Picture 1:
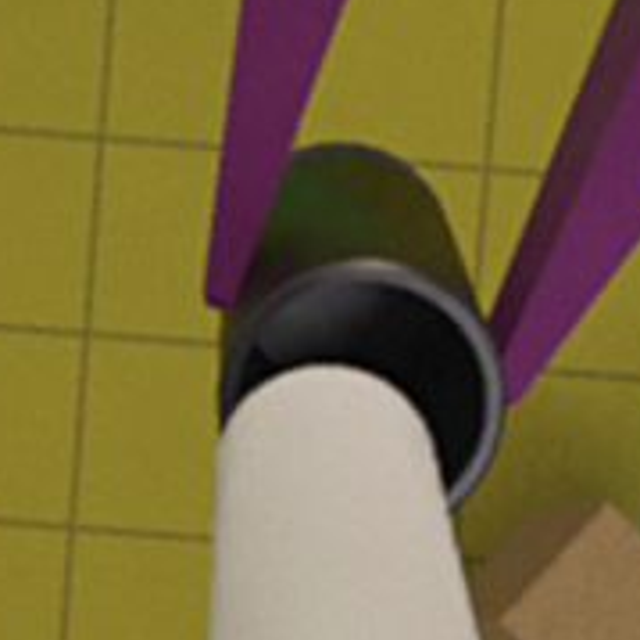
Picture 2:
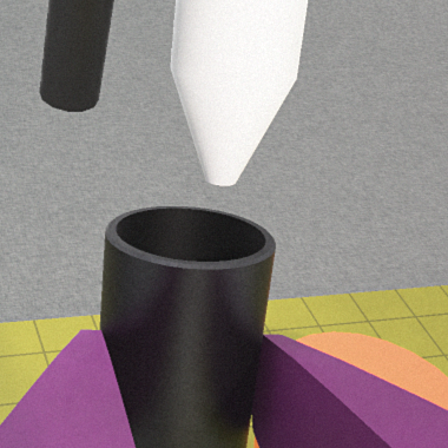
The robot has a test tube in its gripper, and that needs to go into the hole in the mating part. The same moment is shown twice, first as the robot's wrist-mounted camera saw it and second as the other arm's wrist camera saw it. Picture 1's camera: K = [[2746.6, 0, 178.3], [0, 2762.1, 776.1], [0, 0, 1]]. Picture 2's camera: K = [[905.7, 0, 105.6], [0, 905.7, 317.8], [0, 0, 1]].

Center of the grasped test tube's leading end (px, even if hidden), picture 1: [319, 425]
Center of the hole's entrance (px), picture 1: [361, 406]
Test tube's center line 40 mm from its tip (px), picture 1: [338, 609]
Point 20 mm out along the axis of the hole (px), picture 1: [374, 484]
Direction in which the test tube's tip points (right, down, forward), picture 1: [0.02, -0.37, 0.93]
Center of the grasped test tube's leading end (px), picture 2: [220, 181]
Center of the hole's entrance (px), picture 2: [190, 233]
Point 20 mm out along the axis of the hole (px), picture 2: [207, 64]
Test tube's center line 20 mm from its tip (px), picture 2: [240, 4]
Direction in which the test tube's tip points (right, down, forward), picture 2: [-0.05, 0.90, 0.44]
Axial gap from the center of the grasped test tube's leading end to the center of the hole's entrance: 6 mm
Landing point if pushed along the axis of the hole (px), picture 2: [214, 231]
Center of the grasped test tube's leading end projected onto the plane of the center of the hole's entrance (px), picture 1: [316, 402]
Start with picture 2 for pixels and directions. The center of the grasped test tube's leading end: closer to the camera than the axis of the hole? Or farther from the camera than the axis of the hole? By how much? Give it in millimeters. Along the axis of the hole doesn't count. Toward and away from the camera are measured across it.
Farther, 1 mm
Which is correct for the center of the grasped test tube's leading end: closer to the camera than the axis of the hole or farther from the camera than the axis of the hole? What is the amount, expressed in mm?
Farther, 1 mm
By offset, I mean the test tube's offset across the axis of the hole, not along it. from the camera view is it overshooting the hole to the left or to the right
to the right
